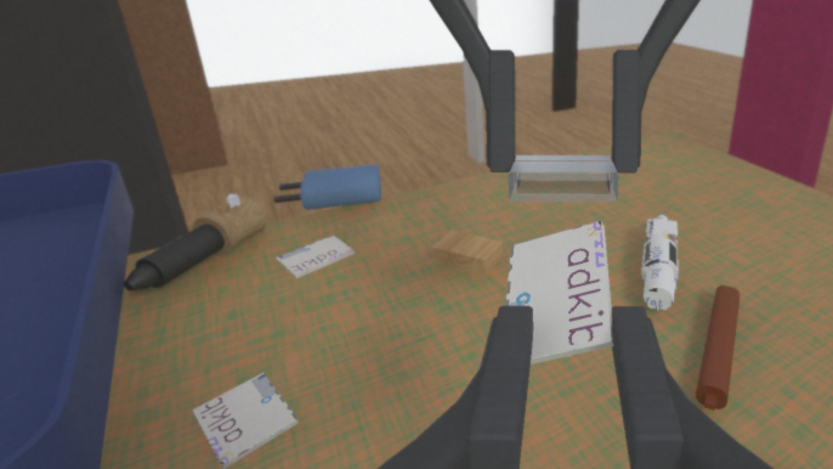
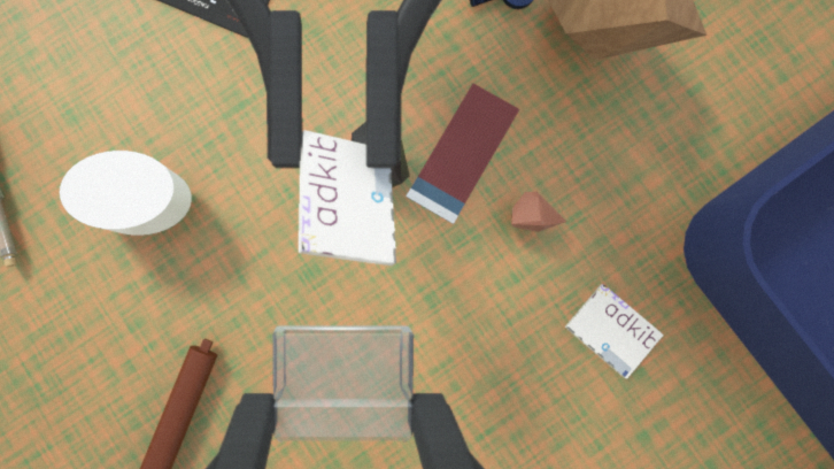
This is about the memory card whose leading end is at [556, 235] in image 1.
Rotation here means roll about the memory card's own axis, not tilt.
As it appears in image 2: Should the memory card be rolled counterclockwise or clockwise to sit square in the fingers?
counterclockwise

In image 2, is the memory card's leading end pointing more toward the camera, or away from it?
toward

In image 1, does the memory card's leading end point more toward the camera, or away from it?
away

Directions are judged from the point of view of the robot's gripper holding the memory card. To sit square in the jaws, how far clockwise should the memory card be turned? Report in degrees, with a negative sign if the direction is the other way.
22

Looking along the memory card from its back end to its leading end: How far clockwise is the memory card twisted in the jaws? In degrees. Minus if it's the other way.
-22
